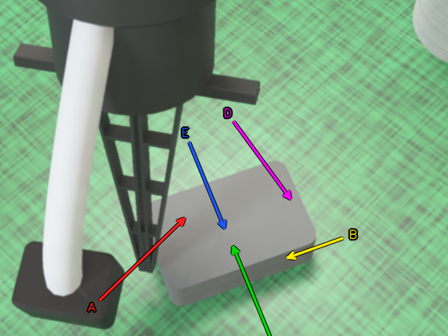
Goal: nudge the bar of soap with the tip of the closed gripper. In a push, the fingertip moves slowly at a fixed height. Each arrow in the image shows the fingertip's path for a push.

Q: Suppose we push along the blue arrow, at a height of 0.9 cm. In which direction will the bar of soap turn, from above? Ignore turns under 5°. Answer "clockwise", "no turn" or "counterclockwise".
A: no turn

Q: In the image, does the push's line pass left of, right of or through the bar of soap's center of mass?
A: Through it

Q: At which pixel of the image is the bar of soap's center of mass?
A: (228, 232)

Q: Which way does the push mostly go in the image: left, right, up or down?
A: down
